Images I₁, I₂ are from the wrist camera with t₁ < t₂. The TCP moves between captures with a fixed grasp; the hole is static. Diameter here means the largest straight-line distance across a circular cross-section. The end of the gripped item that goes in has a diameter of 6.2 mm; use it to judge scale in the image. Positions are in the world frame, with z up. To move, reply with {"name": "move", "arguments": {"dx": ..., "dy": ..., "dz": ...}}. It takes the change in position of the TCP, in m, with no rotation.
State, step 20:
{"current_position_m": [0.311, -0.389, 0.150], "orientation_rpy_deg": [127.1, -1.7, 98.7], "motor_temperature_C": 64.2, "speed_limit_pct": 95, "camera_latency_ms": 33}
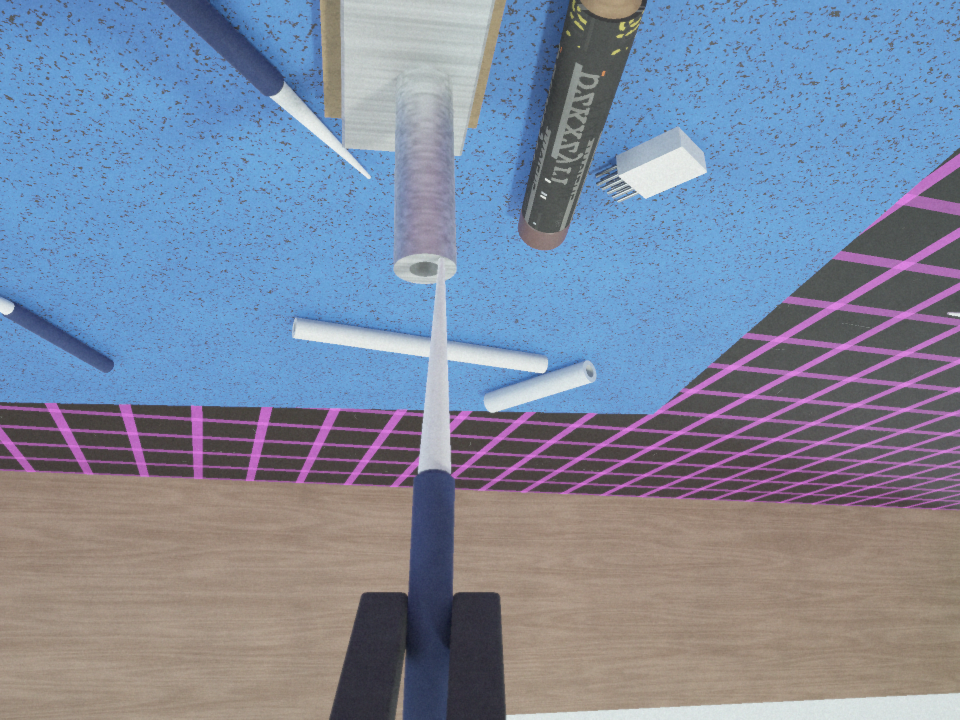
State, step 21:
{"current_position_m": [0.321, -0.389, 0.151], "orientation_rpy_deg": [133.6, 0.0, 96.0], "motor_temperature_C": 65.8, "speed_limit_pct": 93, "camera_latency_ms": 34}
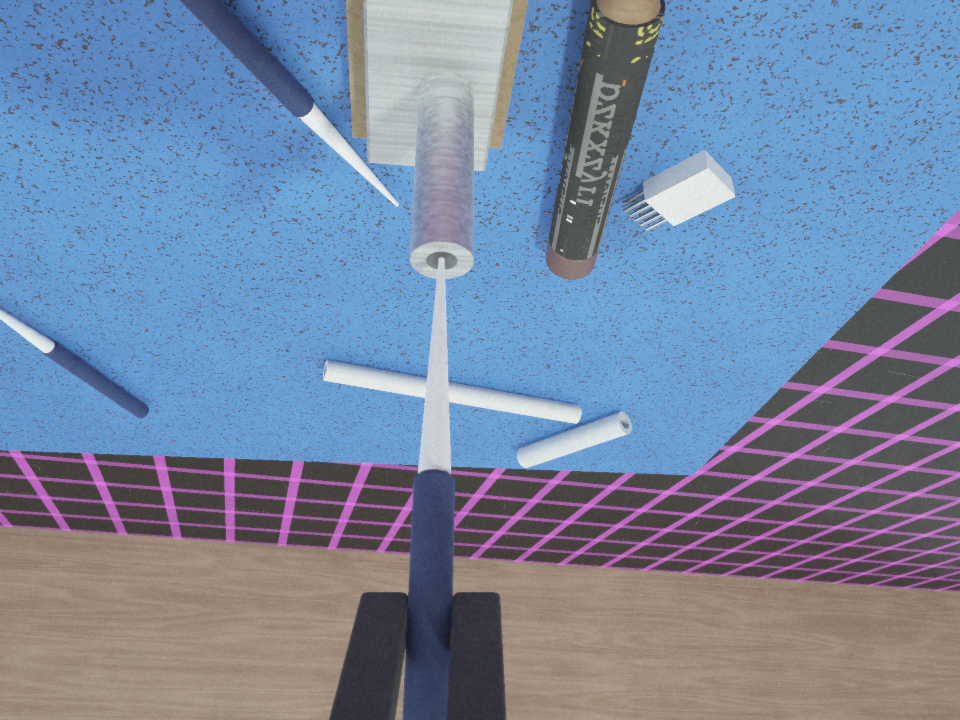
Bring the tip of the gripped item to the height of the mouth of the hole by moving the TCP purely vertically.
{"name": "move", "arguments": {"dx": 0.000, "dy": 0.000, "dz": -0.001}}
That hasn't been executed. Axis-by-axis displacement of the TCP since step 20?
[0.010, 0.000, 0.001]
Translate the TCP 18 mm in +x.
{"name": "move", "arguments": {"dx": 0.018, "dy": 0.000, "dz": 0.000}}
